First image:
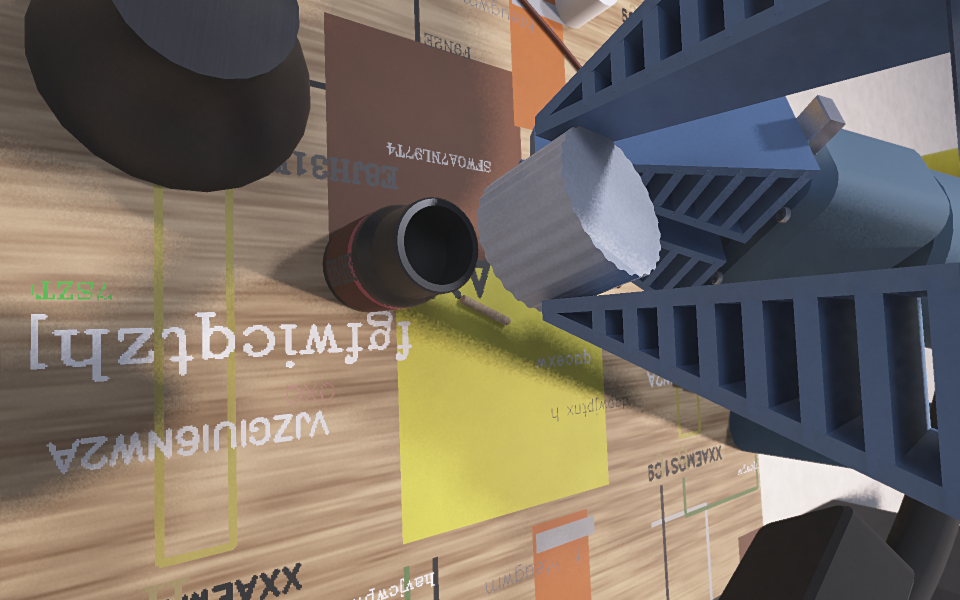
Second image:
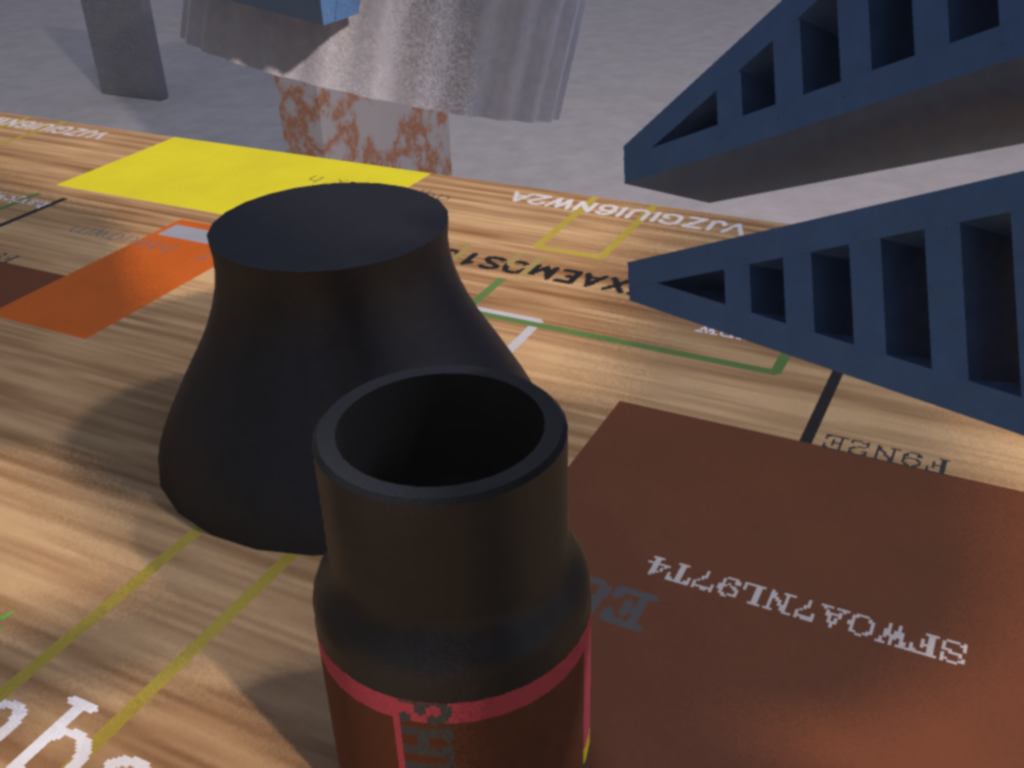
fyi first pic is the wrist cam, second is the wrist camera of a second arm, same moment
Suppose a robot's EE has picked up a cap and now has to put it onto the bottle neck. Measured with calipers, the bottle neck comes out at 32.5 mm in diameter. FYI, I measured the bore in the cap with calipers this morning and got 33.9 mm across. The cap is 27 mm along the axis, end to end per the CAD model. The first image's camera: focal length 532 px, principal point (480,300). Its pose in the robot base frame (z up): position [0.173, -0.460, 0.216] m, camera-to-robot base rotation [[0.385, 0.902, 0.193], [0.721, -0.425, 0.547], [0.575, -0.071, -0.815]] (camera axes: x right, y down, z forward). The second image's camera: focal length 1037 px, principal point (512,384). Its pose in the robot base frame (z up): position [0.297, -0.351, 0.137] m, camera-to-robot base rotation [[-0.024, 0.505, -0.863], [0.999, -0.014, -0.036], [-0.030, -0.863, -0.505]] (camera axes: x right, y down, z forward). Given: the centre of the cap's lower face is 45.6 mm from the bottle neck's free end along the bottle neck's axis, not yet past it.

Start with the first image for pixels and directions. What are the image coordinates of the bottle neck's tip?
(439,245)

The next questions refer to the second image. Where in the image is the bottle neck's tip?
(440,425)

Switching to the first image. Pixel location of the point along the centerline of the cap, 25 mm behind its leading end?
(609,202)

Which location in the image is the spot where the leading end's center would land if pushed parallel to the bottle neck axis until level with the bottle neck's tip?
(440,265)

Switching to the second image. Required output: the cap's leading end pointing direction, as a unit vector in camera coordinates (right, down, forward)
[-0.22, 0.91, 0.35]

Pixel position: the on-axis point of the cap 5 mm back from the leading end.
(385,23)

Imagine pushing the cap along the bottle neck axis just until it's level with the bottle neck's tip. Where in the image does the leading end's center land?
(412,453)

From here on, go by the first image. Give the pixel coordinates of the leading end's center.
(530,244)

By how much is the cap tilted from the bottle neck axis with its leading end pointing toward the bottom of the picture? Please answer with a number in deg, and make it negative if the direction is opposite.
11.5

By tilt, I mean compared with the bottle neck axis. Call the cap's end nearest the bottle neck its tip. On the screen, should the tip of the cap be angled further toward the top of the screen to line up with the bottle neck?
Yes

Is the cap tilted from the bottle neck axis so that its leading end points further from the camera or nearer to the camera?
nearer

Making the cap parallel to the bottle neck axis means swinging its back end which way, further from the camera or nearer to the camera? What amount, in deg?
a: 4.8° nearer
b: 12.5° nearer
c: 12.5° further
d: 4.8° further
b

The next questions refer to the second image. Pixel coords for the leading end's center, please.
(376,74)

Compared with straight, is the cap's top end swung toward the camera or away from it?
The top end is swung away from the camera.

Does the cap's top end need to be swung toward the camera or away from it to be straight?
The top end needs to be swung toward the camera.
